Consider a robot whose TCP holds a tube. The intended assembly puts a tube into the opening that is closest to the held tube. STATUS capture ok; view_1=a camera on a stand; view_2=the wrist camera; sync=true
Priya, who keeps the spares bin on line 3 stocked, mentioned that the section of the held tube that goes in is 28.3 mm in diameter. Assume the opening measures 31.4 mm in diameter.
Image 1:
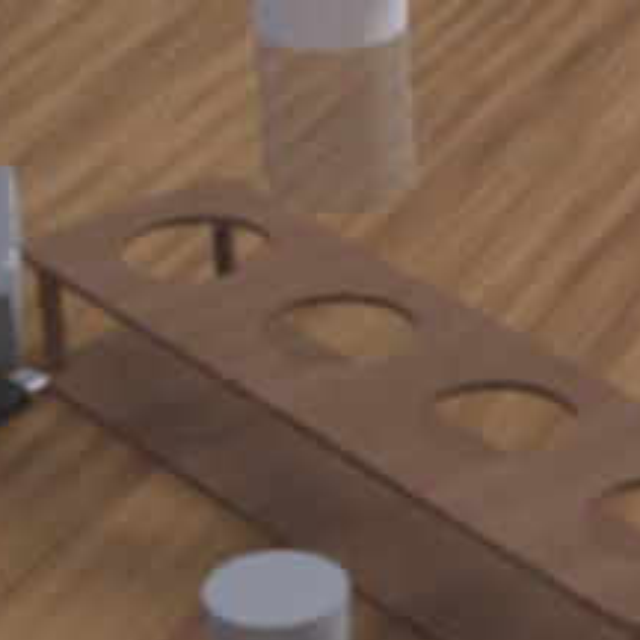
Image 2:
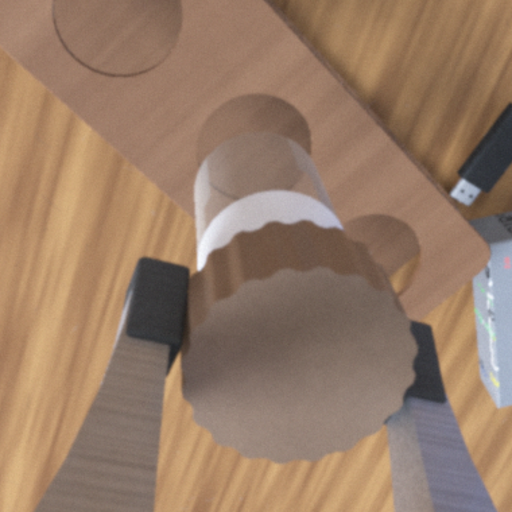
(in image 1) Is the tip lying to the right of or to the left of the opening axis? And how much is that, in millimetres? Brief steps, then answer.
Tip at [340, 183], opening at [338, 328]
Gap along the axis ≈ 32.6 mm
Pushed straight in, it lands at [350, 336]
Its miss has a component of 11.5 px to the right
Scale that way ≈ 5.05 px/mm
Offset = 11.5 / 5.05 = 2.3 mm
=> Right, 2.3 mm
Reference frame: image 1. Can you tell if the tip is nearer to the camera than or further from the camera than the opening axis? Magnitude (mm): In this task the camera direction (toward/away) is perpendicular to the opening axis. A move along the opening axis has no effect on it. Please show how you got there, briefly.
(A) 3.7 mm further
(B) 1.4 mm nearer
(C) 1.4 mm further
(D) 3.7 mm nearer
Image 1: tip at [340, 183], opening at [338, 328]
Image 2: tip at [257, 188], opening at [255, 149]
Let g be the gap along the axis, d the offset away from image 1's camera, and s the offset to the right in image 1
s ≈ 2.3 mm
In image 1 it looks 27.5 mm out along the axis: 0.9 g + 0.45 d = 27.5
In image 2 it looks 8.7 mm out along the axis: 0.38 g + 0.92 d - 0.1 s = 8.7
Solving: g = 32.4 mm, d = -3.7 mm
=> D
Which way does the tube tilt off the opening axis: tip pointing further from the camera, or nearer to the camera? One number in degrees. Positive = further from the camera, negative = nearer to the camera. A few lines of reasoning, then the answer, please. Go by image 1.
If it were straight, the tube would be seen about 66° from end-on
It's seen about 66° from end-on
Its tail end leans 66 - 66 = 0°
=> 0
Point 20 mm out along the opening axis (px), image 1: [332, 235]
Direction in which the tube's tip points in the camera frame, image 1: [-0.01, 0.80, 0.60]
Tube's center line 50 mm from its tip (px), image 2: [286, 313]
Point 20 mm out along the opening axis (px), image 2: [263, 179]
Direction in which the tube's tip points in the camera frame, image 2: [-0.11, -0.38, 0.92]
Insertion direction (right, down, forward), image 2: [-0.11, -0.38, 0.92]
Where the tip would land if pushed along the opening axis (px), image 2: [245, 138]
